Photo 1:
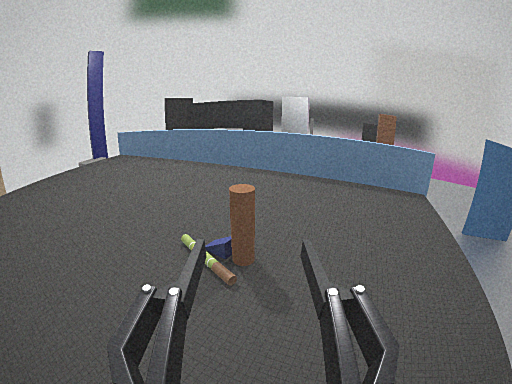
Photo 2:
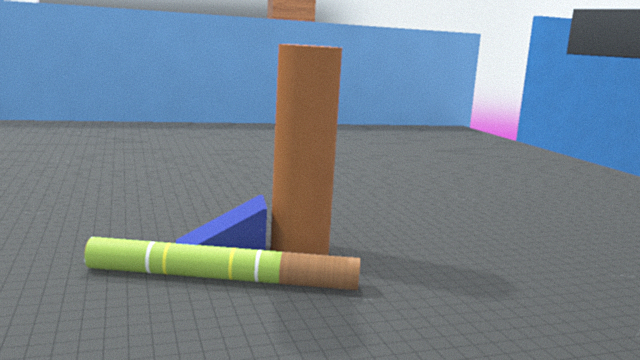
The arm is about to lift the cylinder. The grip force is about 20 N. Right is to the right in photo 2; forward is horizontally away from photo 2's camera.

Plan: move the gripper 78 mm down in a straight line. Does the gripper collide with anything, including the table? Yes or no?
No
